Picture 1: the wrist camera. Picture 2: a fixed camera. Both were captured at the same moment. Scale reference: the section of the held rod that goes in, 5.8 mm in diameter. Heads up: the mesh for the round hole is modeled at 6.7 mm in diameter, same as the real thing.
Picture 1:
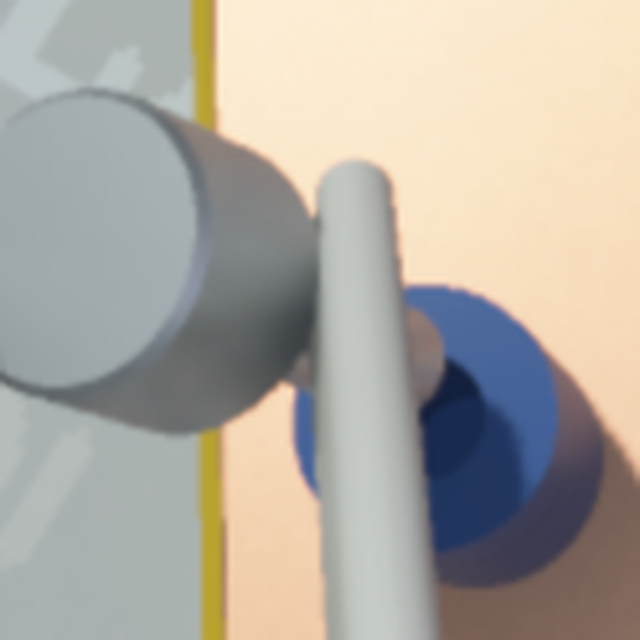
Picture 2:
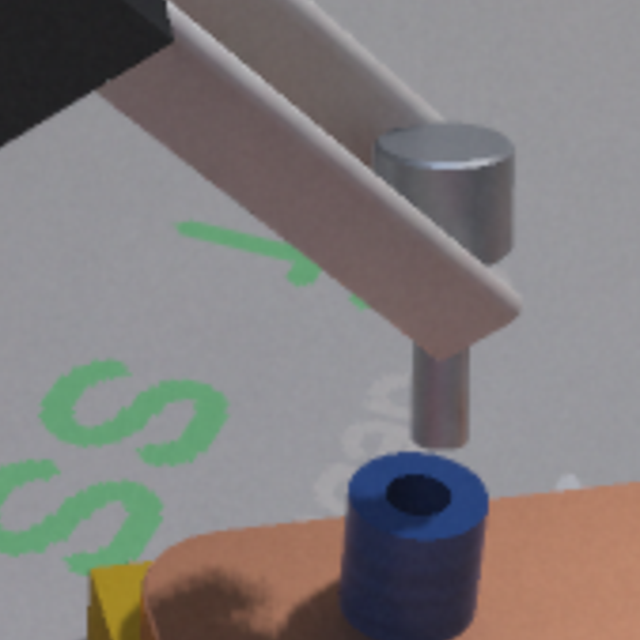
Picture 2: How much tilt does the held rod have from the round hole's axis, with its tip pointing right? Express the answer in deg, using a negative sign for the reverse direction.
5

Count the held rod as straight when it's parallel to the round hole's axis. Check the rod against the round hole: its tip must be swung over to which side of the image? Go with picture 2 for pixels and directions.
Left
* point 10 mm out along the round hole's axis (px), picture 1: (377, 380)

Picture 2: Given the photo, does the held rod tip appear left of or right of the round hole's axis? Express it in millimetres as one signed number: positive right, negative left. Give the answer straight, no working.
2

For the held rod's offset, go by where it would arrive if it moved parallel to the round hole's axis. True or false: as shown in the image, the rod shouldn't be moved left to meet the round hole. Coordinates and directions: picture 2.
False

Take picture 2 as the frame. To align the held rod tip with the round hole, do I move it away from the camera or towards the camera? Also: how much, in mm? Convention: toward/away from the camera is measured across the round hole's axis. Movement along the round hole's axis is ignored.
towards, 1 mm
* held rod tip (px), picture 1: (392, 361)
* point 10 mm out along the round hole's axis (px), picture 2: (427, 413)
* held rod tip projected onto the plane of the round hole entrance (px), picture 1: (422, 386)
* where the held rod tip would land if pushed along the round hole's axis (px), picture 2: (433, 493)

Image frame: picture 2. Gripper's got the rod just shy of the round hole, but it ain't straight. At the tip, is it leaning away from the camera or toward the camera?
Toward

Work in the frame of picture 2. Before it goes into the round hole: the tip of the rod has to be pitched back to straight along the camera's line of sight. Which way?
Away from the lens
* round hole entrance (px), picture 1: (422, 417)
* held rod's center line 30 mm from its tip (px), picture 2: (444, 152)
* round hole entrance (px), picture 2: (418, 494)
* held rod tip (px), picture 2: (439, 438)
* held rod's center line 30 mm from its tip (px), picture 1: (81, 245)
